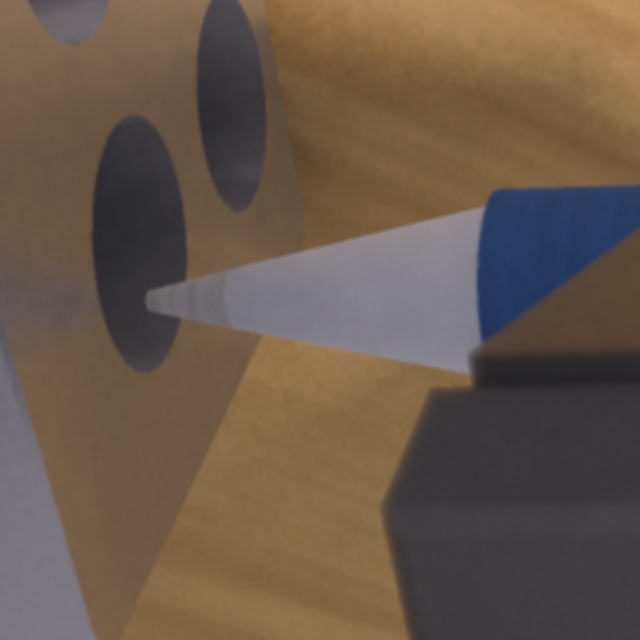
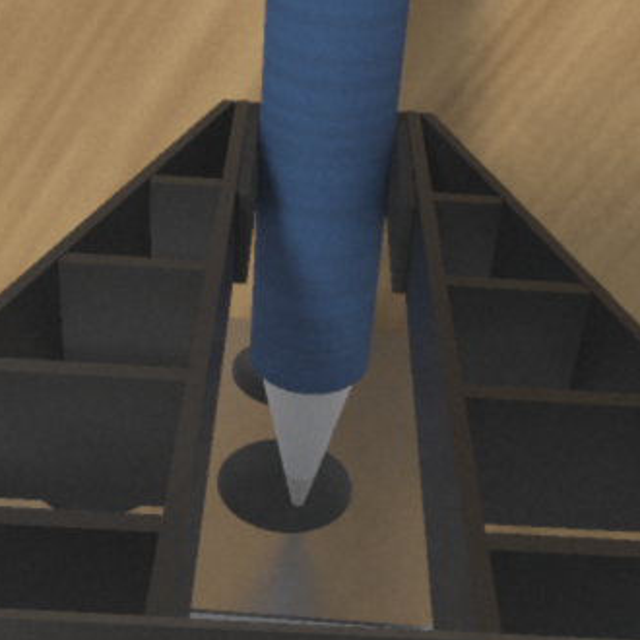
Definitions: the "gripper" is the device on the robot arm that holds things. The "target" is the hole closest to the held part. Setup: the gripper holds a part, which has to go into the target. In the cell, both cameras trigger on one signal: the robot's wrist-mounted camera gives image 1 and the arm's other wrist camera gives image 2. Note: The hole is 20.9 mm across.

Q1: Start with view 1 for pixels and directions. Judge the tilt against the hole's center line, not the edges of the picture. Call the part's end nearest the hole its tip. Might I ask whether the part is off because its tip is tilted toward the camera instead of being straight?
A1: No
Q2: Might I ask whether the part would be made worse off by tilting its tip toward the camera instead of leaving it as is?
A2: No
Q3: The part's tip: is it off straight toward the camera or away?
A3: Away, by 5°.
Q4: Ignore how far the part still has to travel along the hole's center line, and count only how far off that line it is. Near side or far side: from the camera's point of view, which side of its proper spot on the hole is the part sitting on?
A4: Near side
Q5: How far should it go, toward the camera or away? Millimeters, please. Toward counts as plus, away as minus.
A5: -4 mm
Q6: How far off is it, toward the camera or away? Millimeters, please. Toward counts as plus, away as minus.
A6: +4 mm
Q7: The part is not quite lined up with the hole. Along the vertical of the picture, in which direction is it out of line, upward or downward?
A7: Downward
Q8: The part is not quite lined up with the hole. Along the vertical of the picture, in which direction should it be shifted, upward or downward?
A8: Upward
